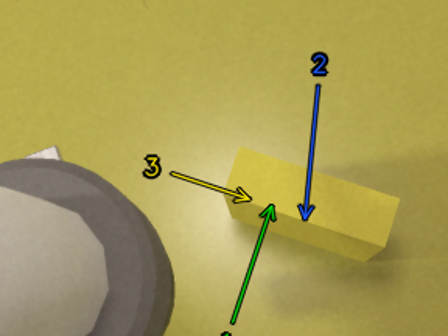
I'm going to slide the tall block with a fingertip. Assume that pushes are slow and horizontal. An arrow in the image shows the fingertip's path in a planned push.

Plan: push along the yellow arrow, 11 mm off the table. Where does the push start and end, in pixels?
From (172, 173) to (248, 198)

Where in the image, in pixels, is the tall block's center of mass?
(307, 209)

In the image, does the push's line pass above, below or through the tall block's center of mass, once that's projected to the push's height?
Through it

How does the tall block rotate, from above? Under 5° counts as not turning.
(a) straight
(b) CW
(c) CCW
a
